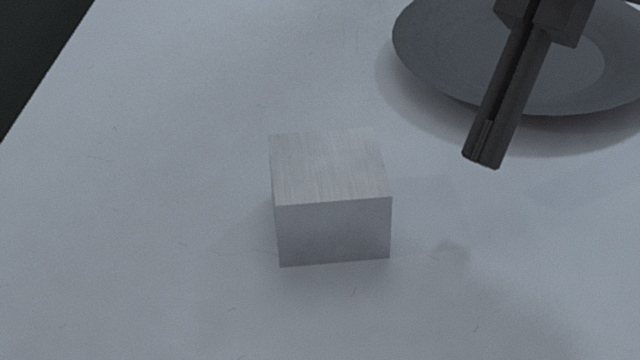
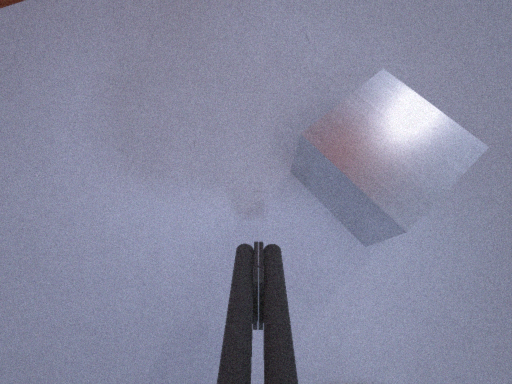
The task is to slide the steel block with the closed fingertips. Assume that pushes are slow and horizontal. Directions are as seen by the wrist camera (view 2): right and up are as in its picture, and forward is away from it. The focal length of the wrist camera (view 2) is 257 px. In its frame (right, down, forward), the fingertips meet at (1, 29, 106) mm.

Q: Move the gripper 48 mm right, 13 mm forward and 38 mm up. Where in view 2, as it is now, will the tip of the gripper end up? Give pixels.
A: (362, 172)

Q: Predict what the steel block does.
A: It slides along with almost no turn.

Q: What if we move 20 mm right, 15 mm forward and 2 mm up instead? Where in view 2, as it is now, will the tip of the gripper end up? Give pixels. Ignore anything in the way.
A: (300, 250)

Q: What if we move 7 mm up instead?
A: (258, 247)

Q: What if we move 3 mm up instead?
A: (258, 257)

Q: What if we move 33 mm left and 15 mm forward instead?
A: (187, 254)

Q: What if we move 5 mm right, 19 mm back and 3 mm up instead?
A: (274, 271)

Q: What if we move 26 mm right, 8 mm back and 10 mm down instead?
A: (327, 294)

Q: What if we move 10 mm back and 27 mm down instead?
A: (258, 341)
